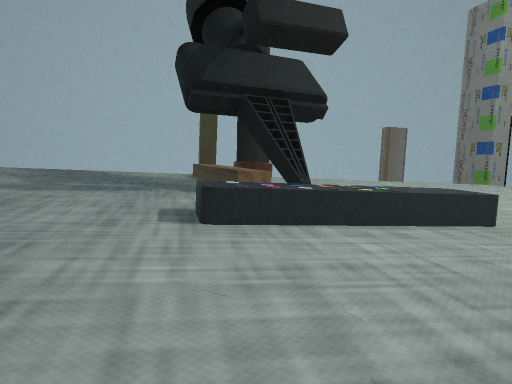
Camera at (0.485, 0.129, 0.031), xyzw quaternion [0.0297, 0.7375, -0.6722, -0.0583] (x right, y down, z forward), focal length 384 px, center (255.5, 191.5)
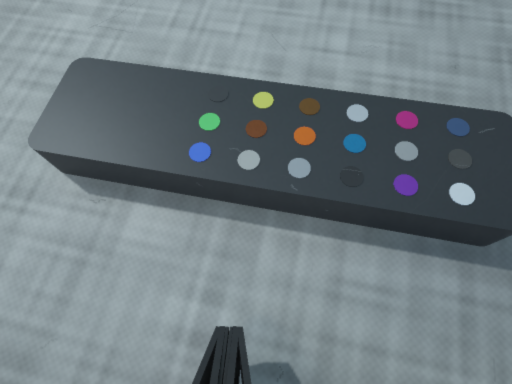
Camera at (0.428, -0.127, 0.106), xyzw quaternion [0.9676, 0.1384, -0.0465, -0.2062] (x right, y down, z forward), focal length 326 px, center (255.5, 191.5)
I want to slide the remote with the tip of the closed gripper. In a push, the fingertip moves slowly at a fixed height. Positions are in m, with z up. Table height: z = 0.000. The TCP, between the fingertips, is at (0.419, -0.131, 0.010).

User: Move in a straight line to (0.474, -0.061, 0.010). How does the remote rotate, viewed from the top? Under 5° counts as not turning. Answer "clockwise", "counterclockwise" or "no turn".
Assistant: counterclockwise
